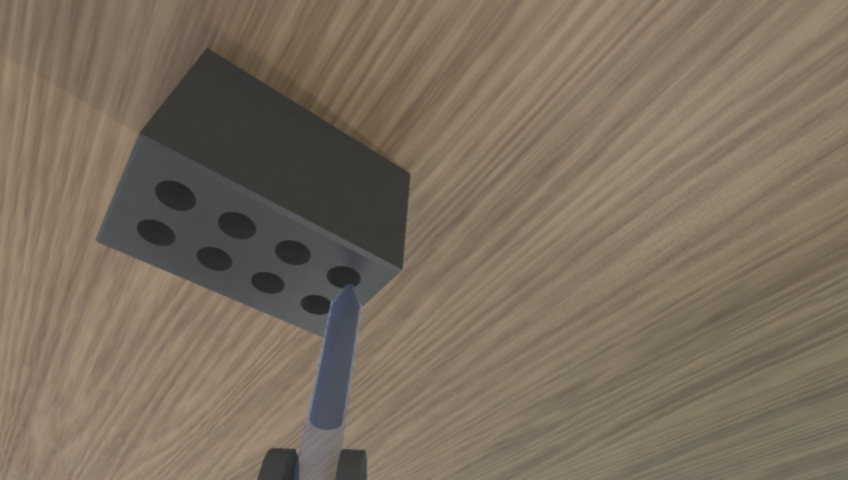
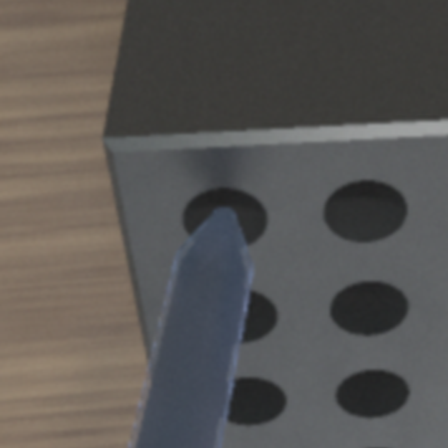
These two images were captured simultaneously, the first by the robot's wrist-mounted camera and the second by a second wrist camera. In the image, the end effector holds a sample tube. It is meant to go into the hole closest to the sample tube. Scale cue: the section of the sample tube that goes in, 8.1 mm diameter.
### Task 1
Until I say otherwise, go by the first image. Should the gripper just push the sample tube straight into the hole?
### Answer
No. Swing the sample tube's back end 8° to the far side, pivoting on its leading end. Shift the sample tube 2.1 mm left and 1.3 mm to the near side. Then push it straight in.
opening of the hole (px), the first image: (343, 277)
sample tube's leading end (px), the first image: (349, 286)
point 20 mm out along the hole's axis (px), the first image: (331, 339)
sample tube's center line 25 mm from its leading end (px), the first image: (336, 359)
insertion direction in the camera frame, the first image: [0.03, -0.70, 0.72]
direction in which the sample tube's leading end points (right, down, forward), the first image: [0.00, -0.60, 0.80]
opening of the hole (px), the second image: (225, 219)
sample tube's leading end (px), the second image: (225, 213)
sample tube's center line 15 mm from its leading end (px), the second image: (201, 324)
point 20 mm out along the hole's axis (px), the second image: (216, 362)
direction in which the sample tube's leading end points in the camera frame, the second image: [0.05, -0.66, 0.75]
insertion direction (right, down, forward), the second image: [-0.07, -0.62, 0.78]
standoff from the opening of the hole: 1.7 mm
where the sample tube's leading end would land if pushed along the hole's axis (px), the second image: (225, 202)
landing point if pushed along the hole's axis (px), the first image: (350, 281)
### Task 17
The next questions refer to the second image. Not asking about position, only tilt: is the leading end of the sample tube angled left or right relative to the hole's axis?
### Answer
right
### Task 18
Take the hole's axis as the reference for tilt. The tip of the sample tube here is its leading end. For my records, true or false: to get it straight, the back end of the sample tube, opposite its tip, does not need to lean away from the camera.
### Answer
True
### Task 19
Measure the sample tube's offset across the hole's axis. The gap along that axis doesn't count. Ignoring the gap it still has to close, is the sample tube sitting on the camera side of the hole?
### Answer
Yes
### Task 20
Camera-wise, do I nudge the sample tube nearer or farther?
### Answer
farther
